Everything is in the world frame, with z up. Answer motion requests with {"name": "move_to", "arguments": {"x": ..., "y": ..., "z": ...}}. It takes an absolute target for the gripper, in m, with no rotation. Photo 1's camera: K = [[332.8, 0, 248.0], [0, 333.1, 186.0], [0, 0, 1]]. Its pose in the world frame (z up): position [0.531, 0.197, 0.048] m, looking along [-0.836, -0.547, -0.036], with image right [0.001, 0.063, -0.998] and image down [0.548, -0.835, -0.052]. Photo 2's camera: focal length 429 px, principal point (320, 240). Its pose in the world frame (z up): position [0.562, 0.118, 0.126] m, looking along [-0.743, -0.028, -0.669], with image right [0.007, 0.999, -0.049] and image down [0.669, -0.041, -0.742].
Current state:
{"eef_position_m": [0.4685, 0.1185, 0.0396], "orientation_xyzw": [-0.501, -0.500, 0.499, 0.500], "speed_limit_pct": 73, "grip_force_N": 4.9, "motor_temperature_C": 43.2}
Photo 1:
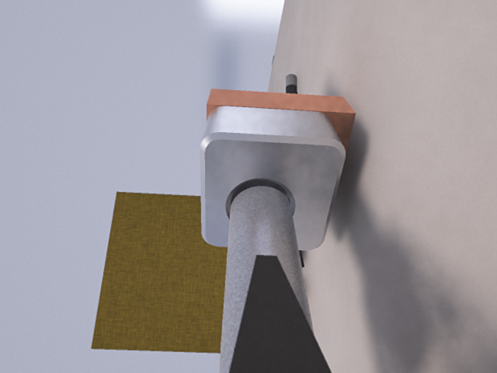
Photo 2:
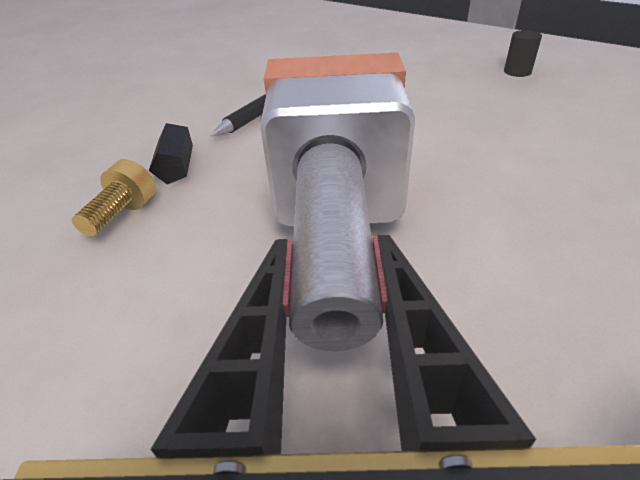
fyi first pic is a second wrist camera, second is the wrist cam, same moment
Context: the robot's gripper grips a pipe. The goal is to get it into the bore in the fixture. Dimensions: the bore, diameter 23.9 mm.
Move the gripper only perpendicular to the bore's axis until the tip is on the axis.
{"name": "move_to", "arguments": {"x": 0.4685, "y": 0.1186, "z": 0.0396}}
